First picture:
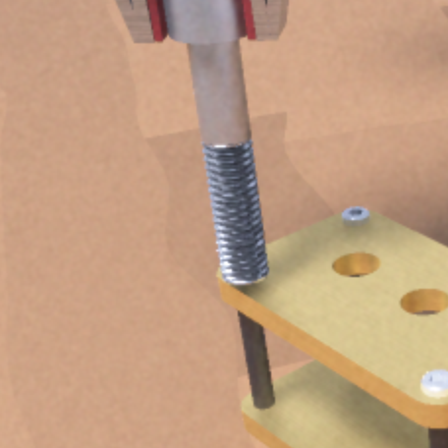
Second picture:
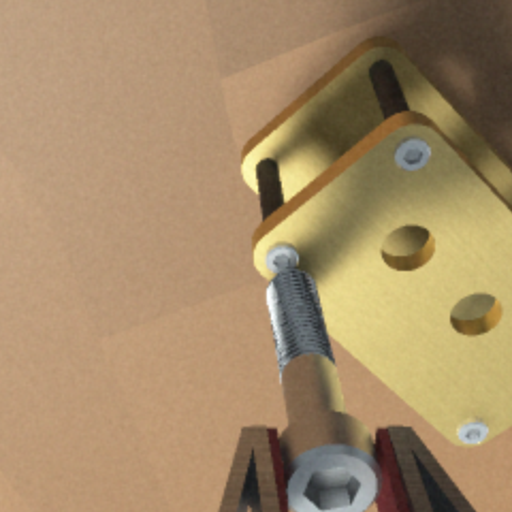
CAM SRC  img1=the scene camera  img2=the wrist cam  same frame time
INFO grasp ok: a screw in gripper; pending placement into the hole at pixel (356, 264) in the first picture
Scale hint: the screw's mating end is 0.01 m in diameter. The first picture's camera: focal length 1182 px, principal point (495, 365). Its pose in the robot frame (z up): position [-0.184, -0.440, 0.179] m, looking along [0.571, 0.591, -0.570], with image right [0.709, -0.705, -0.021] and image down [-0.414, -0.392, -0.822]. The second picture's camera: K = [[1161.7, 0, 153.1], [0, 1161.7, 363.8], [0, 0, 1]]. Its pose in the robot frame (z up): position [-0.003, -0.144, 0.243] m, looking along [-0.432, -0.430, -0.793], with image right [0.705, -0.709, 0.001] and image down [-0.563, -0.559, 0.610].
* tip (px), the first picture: (245, 275)
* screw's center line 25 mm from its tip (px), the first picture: (229, 160)
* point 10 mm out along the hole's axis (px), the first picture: (352, 222)
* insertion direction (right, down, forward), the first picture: [0.02, 0.82, 0.57]
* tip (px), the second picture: (291, 290)
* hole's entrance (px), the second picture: (408, 248)
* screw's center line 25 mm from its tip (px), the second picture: (306, 362)
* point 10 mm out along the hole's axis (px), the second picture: (417, 277)
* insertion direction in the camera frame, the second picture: [0.00, -0.61, 0.79]
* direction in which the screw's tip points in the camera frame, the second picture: [0.00, -0.56, 0.83]
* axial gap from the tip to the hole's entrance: 2 mm
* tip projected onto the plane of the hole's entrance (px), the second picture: (290, 283)
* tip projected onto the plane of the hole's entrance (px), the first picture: (247, 285)
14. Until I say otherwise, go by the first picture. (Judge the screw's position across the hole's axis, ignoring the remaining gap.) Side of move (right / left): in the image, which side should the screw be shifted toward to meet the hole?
Right
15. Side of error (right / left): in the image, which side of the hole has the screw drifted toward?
Left
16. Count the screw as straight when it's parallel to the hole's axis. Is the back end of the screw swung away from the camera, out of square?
Yes
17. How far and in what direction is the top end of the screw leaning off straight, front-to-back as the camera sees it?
4° away from the camera
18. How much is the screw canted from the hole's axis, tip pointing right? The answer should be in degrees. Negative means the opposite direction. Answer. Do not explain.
-1
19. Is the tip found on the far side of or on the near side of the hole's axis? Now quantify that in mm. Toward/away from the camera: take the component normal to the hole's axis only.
3 mm to the near side
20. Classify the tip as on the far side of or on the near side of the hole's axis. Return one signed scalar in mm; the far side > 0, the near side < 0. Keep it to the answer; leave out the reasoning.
-3
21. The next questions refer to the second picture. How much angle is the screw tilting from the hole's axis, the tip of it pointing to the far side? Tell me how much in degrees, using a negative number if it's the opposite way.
4
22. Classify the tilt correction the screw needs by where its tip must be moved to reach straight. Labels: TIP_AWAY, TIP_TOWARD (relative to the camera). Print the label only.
TIP_TOWARD
